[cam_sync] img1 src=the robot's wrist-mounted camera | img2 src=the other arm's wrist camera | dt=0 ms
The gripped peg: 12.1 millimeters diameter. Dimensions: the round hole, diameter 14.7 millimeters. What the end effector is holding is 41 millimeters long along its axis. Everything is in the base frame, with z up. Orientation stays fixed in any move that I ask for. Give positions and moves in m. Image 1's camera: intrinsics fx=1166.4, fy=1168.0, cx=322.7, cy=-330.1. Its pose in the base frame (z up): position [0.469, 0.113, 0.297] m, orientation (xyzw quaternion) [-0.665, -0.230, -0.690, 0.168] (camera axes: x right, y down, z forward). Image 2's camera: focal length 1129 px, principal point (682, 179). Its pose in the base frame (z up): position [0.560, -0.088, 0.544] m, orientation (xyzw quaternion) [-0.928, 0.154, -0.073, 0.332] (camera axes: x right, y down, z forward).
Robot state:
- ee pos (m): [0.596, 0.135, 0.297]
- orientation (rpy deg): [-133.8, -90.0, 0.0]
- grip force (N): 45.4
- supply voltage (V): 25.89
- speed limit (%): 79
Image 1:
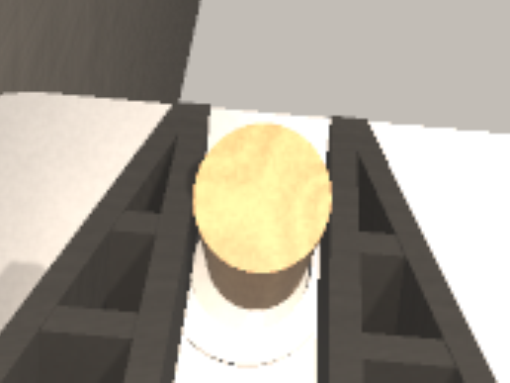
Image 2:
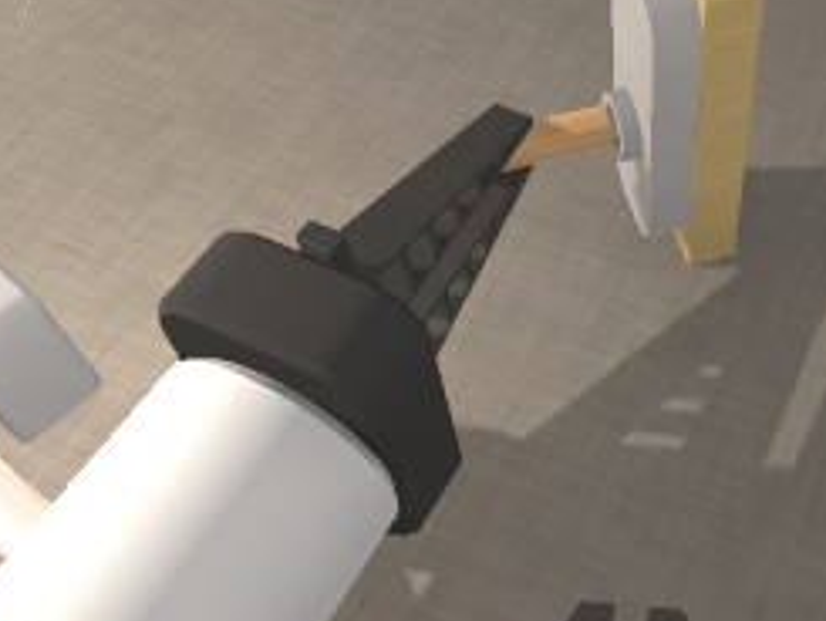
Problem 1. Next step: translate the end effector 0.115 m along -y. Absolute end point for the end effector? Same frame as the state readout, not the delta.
[0.596, 0.020, 0.297]

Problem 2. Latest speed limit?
79%
